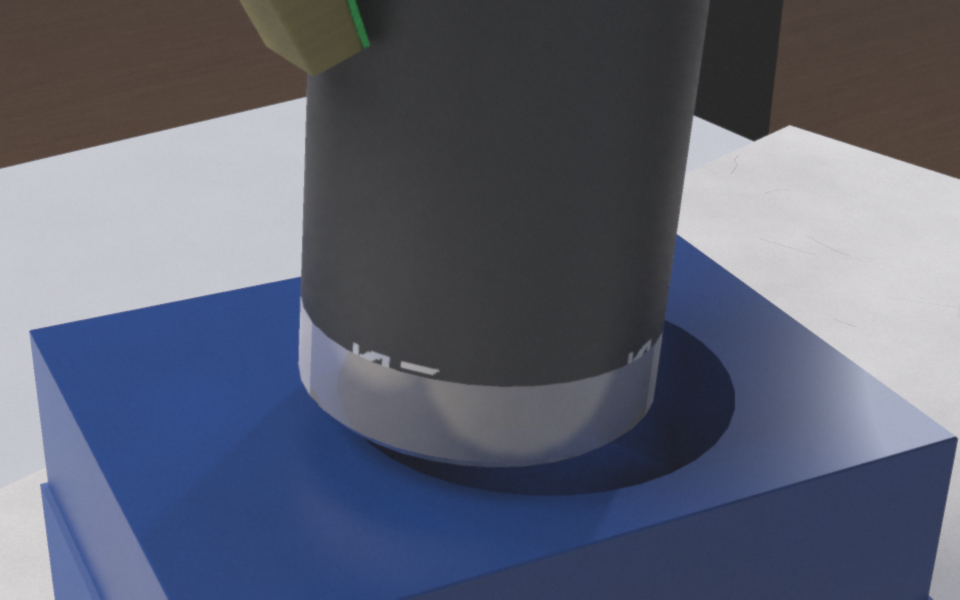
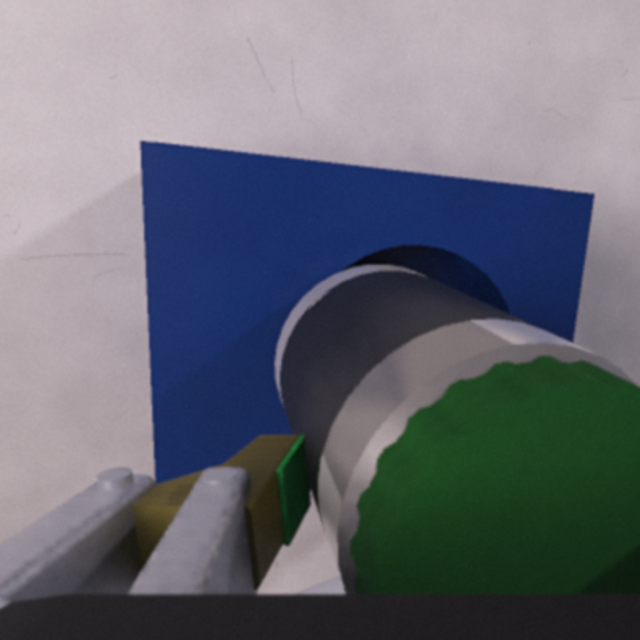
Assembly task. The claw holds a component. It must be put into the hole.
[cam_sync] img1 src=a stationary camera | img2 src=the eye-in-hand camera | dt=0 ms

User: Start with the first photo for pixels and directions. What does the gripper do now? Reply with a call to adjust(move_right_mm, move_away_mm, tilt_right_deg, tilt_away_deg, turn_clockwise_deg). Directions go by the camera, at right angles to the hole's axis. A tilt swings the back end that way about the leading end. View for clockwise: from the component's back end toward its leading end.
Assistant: adjust(9.2, 6.4, -3, -2, 0)
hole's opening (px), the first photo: (535, 382)
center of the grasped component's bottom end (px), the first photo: (476, 379)
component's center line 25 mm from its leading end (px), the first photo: (489, 230)
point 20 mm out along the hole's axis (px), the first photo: (540, 268)
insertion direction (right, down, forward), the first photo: [-0.02, 0.88, 0.47]
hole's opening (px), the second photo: (413, 355)
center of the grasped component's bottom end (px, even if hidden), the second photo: (377, 363)
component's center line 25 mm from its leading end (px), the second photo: (401, 389)
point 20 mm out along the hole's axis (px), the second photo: (431, 375)
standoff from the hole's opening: 3.9 mm
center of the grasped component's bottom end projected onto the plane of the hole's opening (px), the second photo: (374, 359)
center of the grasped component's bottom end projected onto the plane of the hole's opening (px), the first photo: (476, 401)
